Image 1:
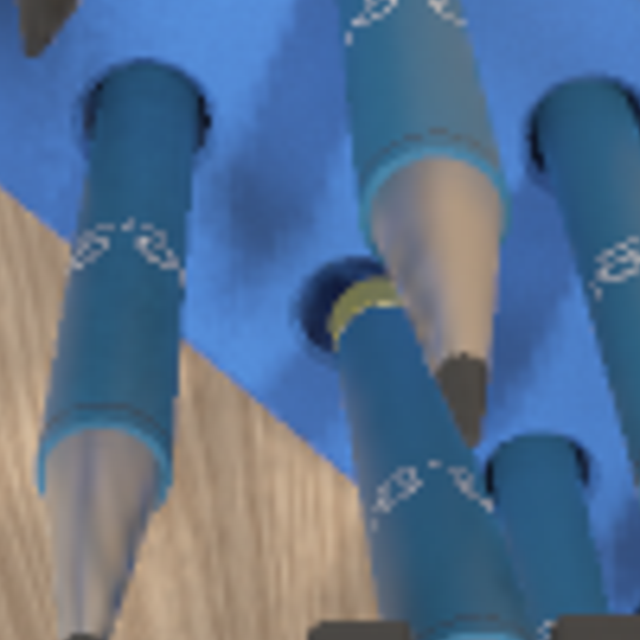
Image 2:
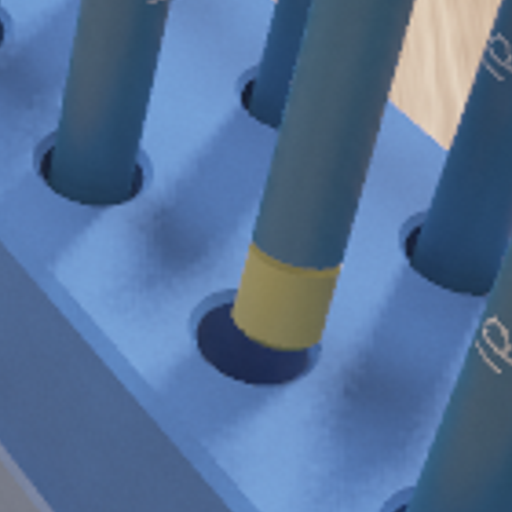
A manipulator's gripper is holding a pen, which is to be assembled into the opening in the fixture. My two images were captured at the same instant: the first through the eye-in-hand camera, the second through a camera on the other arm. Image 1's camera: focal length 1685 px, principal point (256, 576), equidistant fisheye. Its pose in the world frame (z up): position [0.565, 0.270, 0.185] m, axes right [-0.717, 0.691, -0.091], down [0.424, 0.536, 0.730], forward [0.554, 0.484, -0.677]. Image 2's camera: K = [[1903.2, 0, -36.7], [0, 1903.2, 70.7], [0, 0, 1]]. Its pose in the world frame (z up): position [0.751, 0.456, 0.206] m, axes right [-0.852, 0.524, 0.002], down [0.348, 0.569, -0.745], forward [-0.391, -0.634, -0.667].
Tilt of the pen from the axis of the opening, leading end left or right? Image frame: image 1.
left
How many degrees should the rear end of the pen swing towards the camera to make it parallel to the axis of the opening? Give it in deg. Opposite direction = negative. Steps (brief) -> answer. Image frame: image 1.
If it were straight, the pen would be seen about 34° from end-on
It's seen about 17° from end-on
Its rear end leans 34 - 17 = 17° towards the camera, so its leading end points away from the camera
Answer: -17
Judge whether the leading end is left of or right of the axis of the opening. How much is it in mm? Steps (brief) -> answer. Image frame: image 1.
Leading end at (377, 322), opening at (357, 315)
Gap along the axis ≈ 1.4 mm
Pushed straight in, it lands at (376, 315)
Its miss has a component of 18.8 px right
Scale that way ≈ 9.01 px/mm
Offset = 18.8 / 9.01 = 2.1 mm
Answer: right, 2.1 mm
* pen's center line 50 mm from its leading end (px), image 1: (422, 495)
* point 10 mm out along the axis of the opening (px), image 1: (361, 366)
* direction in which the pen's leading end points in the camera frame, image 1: [-0.01, -0.43, 0.90]
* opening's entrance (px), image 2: (254, 336)
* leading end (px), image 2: (275, 331)
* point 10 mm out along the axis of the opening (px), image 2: (272, 273)
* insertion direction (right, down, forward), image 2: [-0.11, 0.78, 0.61]
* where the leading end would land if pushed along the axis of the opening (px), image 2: (272, 340)
